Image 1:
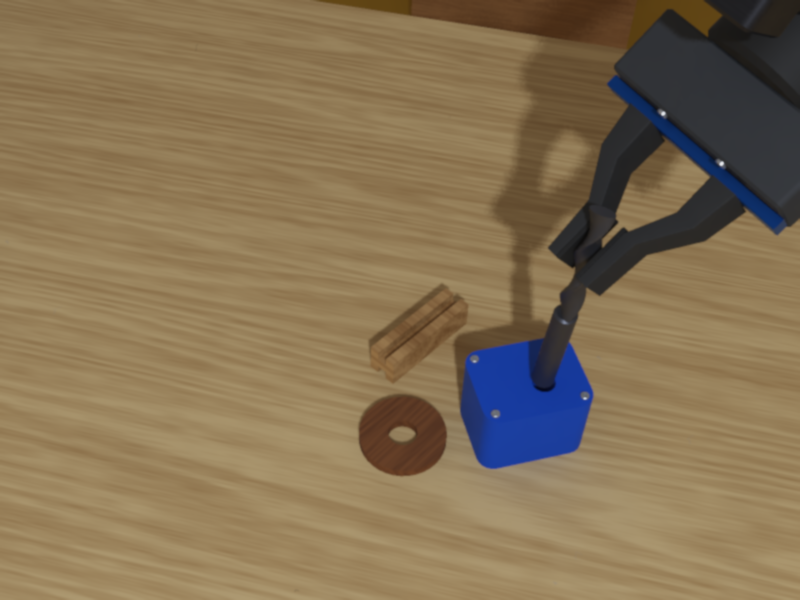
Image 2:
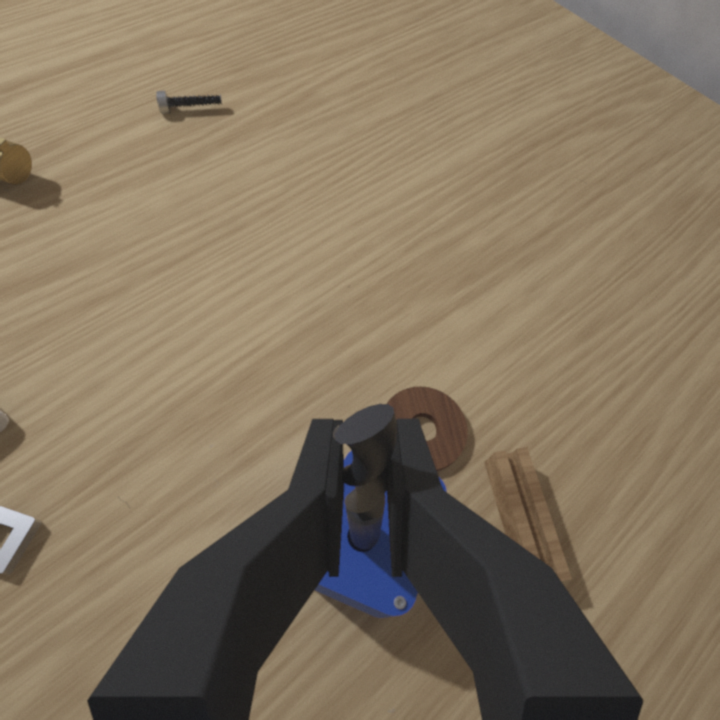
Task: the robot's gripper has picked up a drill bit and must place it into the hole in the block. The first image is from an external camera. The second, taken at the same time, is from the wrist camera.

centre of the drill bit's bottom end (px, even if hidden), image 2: (365, 533)
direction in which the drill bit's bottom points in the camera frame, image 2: [0.00, 0.46, 0.89]
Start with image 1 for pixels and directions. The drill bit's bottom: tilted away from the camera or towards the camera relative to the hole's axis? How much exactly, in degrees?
away, 3 degrees
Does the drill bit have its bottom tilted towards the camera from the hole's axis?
no
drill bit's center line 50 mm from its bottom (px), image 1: (563, 321)
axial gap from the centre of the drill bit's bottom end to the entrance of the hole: 2.2 mm
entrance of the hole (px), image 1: (543, 382)
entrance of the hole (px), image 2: (362, 536)
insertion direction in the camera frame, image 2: [-0.09, 0.47, 0.88]
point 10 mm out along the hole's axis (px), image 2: (364, 532)
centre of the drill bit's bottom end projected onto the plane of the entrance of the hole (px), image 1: (541, 381)
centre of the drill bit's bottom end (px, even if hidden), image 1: (542, 379)
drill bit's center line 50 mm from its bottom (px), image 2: (365, 509)
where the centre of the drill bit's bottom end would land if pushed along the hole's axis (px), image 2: (364, 534)
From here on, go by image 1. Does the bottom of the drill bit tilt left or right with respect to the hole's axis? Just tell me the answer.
left
